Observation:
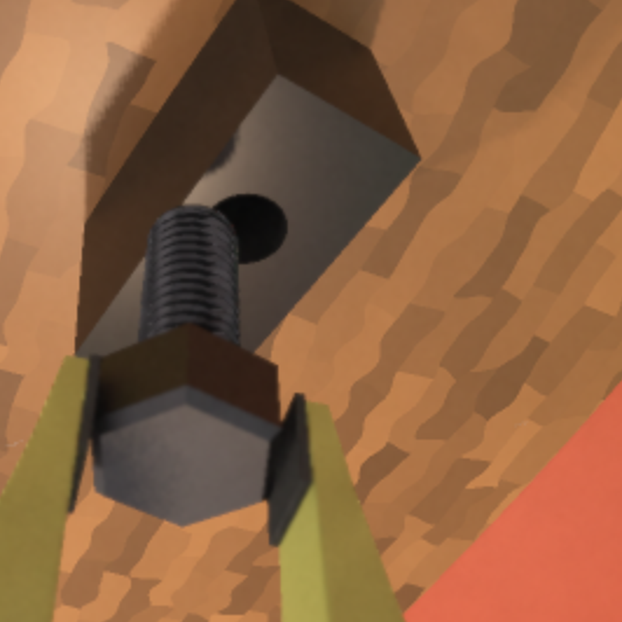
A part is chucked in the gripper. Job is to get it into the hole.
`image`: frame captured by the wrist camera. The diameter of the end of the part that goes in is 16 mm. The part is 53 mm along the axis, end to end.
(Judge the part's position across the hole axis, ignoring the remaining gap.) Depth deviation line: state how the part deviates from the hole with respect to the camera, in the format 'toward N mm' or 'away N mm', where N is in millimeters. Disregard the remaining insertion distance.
toward 11.5 mm
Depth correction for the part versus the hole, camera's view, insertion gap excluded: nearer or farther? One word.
farther
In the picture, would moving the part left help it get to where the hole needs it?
No
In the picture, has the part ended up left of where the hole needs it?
Yes
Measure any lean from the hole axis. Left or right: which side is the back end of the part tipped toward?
Left
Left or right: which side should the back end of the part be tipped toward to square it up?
Right
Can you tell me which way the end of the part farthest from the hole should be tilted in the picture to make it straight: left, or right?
Right
